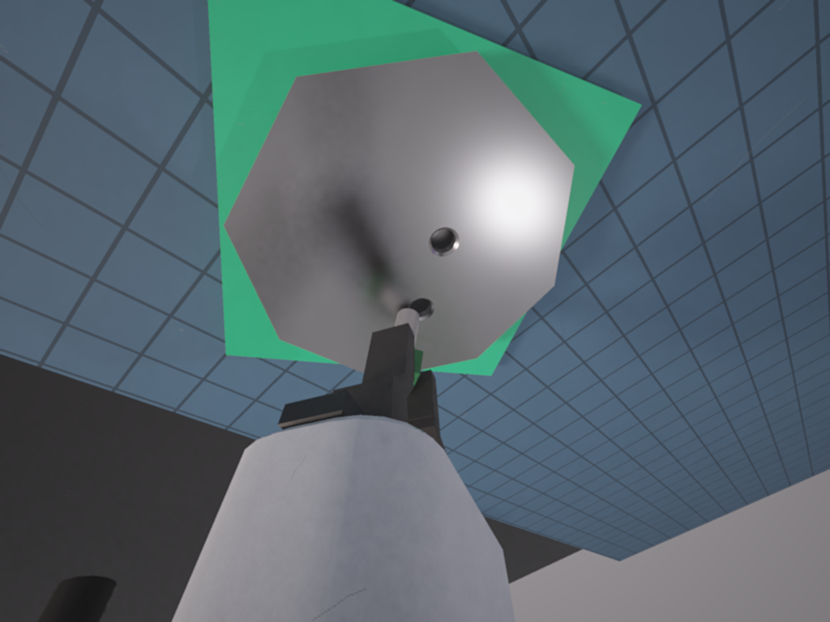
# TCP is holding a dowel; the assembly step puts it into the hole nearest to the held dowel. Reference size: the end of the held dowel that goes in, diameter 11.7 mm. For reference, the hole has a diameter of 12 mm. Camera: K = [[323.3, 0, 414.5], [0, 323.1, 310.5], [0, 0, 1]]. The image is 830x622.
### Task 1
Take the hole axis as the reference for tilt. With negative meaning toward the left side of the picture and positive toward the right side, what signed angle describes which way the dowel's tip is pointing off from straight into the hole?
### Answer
+18°
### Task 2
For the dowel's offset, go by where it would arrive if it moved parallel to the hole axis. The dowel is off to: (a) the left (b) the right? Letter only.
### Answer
a
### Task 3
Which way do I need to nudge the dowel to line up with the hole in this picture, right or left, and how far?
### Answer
Right, 7.4 mm
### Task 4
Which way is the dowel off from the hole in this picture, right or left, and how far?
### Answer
Left, 7.4 mm
